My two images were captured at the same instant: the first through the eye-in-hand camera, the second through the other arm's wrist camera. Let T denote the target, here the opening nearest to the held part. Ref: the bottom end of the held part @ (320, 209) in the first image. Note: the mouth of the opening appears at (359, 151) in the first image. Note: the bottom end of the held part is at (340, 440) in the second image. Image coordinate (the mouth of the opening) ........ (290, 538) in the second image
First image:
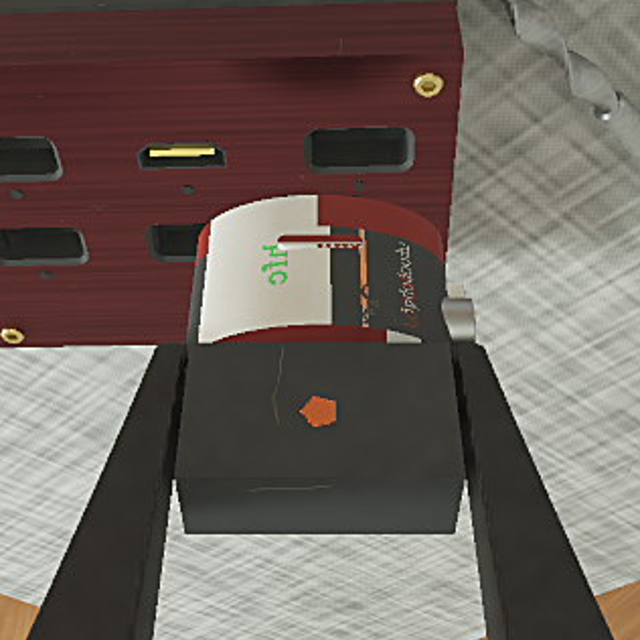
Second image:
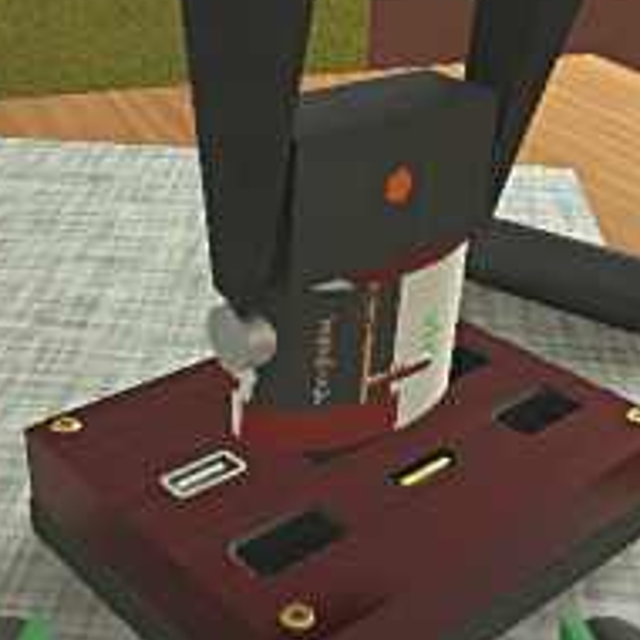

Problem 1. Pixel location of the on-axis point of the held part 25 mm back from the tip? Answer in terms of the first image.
(320, 332)
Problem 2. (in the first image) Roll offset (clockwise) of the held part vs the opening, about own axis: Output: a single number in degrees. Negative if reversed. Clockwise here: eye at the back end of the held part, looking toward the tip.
2
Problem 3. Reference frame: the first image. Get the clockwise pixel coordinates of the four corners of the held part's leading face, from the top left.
(276, 195), (364, 195), (362, 223), (277, 223)
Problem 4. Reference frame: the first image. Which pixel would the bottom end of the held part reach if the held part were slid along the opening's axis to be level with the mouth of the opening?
(320, 137)
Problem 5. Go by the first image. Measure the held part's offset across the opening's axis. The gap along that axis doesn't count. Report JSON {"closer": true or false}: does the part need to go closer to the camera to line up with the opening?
{"closer": false}
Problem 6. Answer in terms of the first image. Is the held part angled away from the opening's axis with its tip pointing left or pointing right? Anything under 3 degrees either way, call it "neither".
neither
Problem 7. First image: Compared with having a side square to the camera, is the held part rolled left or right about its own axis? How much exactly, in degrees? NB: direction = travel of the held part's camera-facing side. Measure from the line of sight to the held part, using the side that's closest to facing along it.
0 degrees
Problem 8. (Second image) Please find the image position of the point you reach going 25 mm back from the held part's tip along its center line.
(353, 292)
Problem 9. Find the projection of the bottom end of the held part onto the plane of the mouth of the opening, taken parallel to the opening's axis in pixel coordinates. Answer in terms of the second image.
(335, 532)
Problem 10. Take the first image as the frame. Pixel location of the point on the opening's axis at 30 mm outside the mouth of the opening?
(364, 282)
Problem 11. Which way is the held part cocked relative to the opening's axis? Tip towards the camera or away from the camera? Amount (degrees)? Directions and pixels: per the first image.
2 degrees away
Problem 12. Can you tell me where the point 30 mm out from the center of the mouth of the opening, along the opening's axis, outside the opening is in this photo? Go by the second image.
(295, 373)
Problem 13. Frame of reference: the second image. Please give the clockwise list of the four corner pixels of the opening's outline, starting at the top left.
(228, 547), (313, 504), (350, 530), (265, 576)
